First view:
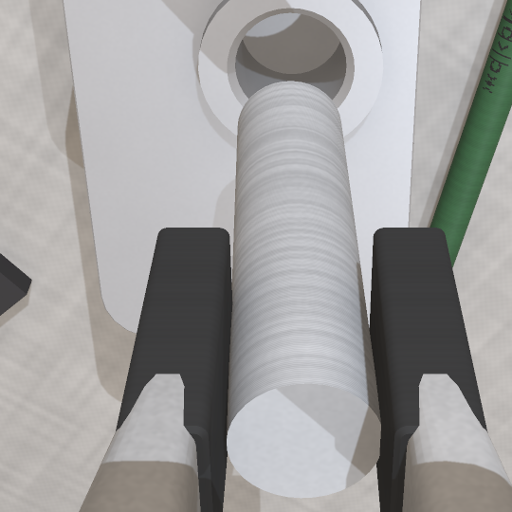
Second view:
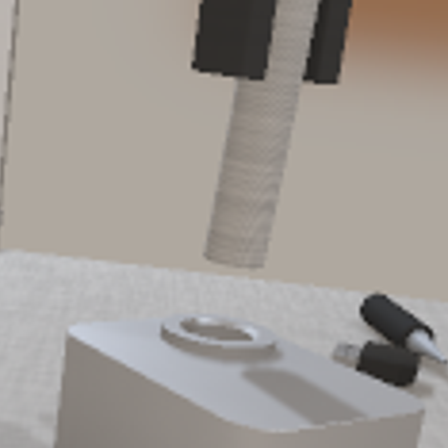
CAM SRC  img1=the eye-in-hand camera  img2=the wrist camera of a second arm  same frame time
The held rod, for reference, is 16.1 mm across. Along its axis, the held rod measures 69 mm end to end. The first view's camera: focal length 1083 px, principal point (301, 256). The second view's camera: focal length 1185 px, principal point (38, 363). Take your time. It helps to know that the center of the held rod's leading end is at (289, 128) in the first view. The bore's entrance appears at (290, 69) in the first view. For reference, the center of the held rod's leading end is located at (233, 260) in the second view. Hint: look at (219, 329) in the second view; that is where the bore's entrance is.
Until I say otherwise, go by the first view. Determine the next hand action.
Move the held rod 1.6 mm nearer to the camera. Then guide it straight in.
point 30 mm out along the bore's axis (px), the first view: (289, 151)
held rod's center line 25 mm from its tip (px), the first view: (293, 215)
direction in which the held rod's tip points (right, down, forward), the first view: [-0.03, -0.57, 0.82]
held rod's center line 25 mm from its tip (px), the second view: (252, 166)
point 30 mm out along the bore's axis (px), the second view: (235, 219)
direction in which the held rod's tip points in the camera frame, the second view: [-0.14, 0.94, 0.31]
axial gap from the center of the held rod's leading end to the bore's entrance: 19.4 mm
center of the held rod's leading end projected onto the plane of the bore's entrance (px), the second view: (222, 331)
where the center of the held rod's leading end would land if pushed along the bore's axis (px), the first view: (290, 78)
